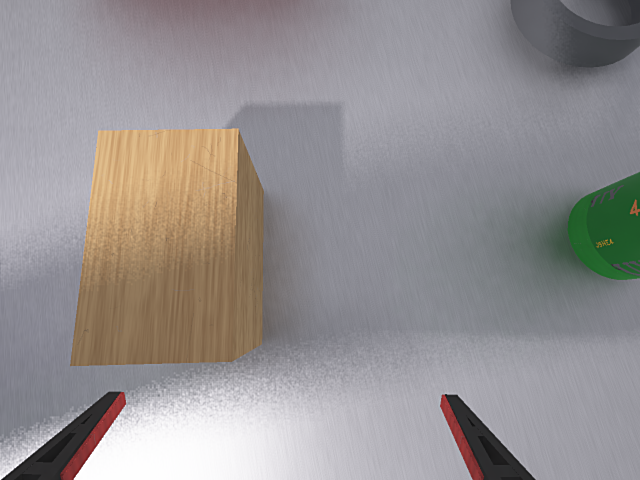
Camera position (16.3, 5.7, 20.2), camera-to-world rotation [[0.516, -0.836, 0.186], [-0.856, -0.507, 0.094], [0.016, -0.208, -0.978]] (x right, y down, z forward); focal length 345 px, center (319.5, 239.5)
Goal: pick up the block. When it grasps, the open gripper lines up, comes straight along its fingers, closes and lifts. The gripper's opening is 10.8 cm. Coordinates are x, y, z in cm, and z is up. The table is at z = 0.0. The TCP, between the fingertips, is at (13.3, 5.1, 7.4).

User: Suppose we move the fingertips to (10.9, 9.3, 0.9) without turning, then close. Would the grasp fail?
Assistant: Yes.
